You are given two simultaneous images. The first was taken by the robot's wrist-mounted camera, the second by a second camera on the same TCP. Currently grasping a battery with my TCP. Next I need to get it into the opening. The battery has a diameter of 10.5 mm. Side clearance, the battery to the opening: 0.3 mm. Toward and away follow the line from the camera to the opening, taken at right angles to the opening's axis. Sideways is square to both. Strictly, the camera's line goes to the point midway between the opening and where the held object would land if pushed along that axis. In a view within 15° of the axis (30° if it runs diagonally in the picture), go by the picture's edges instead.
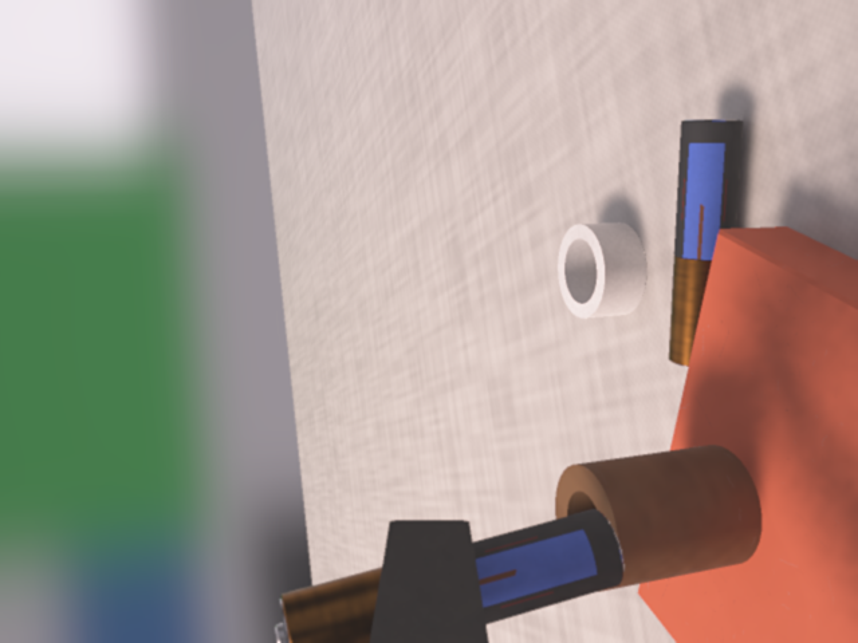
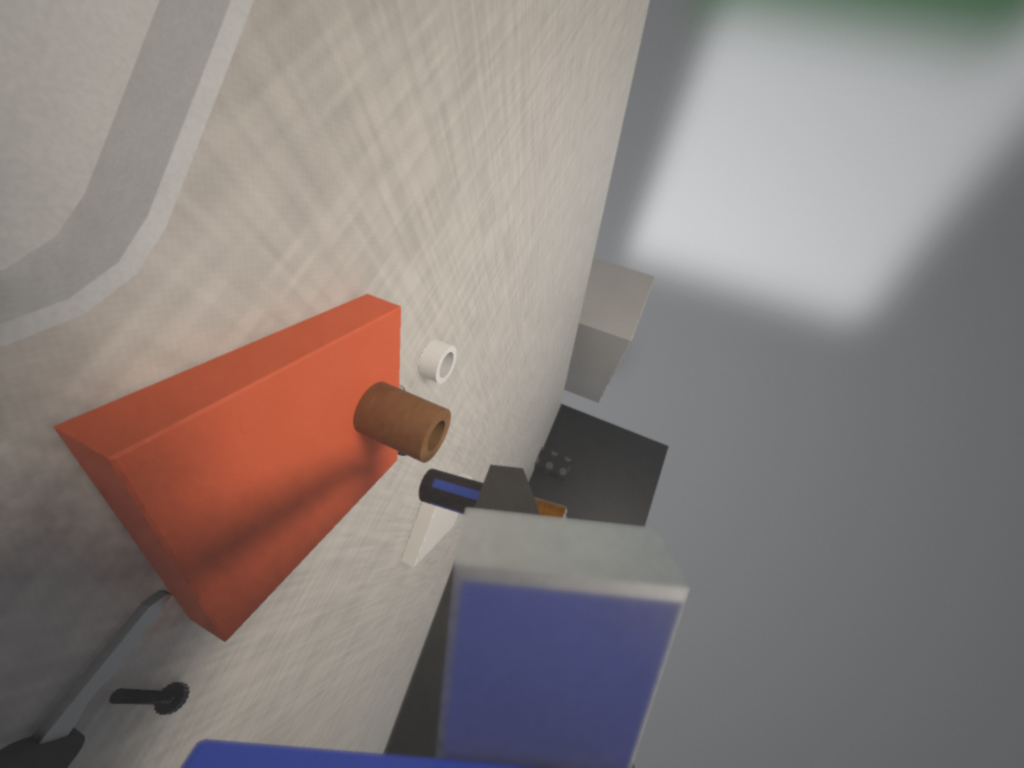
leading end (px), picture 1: (607, 546)
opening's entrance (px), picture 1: (584, 527)
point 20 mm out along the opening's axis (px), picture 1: (464, 547)
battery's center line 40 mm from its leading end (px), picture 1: (319, 628)
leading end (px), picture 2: (426, 484)
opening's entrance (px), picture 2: (436, 435)
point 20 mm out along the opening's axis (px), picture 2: (490, 459)
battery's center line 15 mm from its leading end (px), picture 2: (469, 497)
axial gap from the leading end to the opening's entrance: 5.0 mm
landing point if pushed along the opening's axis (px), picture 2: (412, 478)
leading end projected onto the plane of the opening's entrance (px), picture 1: (638, 540)
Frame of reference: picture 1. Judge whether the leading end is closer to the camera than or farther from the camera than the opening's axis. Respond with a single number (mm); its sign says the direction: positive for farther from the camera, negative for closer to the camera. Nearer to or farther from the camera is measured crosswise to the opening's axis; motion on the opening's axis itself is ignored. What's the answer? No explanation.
-15.0
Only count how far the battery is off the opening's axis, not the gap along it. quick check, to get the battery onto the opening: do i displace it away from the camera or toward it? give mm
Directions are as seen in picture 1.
away from the camera, 15.0 mm
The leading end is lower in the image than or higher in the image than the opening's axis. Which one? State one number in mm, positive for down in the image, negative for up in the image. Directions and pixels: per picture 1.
3.2
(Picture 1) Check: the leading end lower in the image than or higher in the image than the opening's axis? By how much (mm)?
lower, 3.2 mm
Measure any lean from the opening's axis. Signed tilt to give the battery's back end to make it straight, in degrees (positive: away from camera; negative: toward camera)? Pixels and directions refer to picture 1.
-9°
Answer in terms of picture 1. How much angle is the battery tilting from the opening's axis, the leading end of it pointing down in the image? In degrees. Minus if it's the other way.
-5
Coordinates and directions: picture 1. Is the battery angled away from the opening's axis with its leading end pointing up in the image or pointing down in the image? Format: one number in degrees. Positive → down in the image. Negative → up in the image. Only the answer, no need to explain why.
-5
